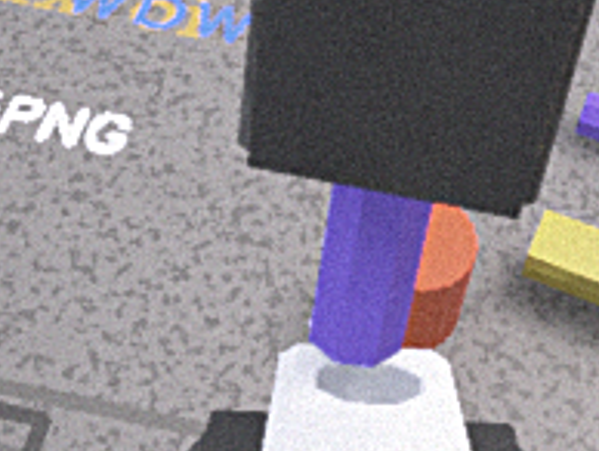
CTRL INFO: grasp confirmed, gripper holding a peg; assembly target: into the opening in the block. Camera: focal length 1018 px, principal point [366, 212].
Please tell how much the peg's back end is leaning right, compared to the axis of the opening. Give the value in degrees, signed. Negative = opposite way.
6

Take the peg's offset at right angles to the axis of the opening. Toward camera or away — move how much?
4 mm toward the camera.

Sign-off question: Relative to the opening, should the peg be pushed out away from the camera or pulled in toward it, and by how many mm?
In toward the camera, 4 mm

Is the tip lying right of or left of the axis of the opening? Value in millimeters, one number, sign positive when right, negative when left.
-2

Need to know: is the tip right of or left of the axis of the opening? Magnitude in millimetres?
Left, 2 mm

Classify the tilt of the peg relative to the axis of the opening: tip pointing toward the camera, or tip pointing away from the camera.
Away

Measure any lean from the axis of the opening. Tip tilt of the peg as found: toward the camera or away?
As found, the tip is tilted 20° away from the camera.

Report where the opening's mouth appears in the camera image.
[370, 380]

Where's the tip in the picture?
[354, 337]

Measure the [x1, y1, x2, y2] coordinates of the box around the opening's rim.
[316, 360, 424, 403]

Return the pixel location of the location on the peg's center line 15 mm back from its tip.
[375, 229]

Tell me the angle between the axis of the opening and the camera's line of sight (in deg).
67°

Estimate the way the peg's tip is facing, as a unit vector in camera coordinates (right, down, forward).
[-0.15, 0.82, 0.55]

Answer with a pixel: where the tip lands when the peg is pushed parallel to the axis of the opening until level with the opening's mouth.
[352, 367]

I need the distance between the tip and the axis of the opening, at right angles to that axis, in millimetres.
4 mm
